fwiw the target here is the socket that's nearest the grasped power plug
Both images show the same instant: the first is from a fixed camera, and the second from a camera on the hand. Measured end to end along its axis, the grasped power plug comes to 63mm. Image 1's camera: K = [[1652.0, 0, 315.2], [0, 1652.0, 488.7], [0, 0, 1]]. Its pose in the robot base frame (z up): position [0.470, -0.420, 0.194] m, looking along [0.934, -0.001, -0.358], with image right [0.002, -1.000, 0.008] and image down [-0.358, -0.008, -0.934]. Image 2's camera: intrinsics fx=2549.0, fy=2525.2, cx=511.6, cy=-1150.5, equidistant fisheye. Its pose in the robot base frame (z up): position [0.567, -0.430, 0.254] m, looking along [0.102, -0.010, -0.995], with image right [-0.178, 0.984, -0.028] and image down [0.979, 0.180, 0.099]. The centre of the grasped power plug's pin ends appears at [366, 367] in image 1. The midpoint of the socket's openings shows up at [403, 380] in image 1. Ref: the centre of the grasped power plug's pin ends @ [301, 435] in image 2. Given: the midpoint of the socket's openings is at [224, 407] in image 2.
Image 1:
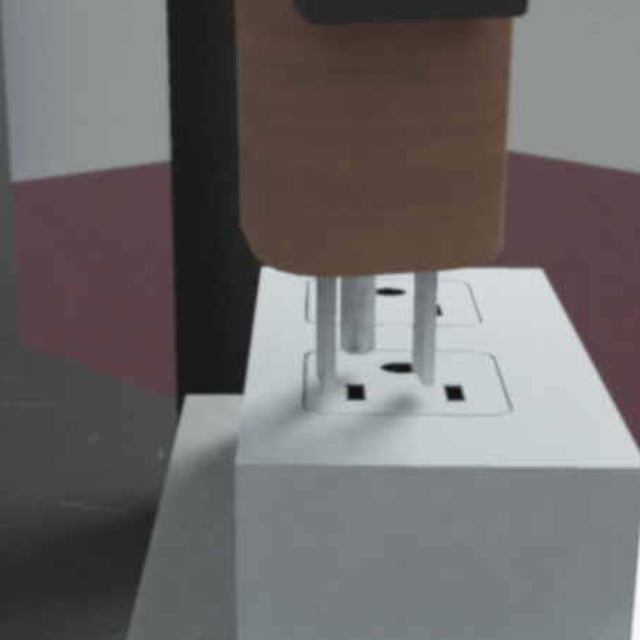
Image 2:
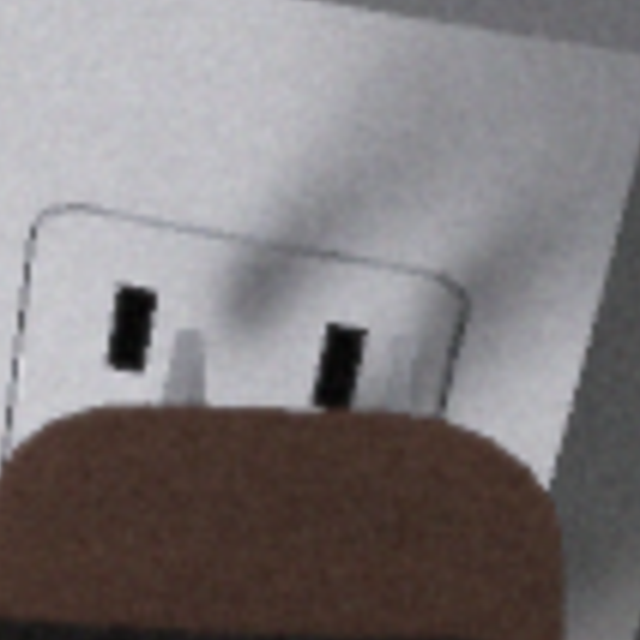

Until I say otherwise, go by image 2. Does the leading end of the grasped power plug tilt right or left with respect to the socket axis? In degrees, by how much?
left, 1°

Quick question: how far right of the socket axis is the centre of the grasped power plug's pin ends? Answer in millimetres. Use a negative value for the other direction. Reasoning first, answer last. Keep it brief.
Leading end at [301, 435], socket at [224, 407]
Gap along the axis ≈ 2.0 mm
Pushed straight in, it lands at [304, 414]
Its miss has a component of 80.4 px right
Scale that way ≈ 16.37 px/mm
Offset = 80.4 / 16.37 = 4.9 mm
So: 4.9

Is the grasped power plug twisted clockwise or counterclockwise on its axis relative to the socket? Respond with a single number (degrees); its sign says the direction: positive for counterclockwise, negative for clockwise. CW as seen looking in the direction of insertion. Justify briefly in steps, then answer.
Across its leading end, its midline runs from [184, 430] to [418, 437]
Matched to the socket, that would run from [185, 414] to [417, 453]
So it's rolled about 10° counterclockwise
So: 10

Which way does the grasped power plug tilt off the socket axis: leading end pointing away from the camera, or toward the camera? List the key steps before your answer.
Leading end at [301, 435]
10 mm back along its center line: [288, 529]
If it were straight, that would be at [284, 541]
The difference has a component of 11.7 px toward the camera
At about 11.5 px/mm, that's 11.7 / 11.5 = 1.0 mm
Its rear end leans asin(1.0 / 10) = 6° that way, so its leading end points away from the camera
So: away
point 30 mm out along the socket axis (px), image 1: [409, 151]
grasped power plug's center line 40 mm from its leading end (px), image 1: [370, 58]
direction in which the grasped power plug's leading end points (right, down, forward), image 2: [0.00, 0.00, 1.00]
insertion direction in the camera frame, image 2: [0.03, -0.10, 0.99]
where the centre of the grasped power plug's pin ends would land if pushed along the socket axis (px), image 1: [366, 381]
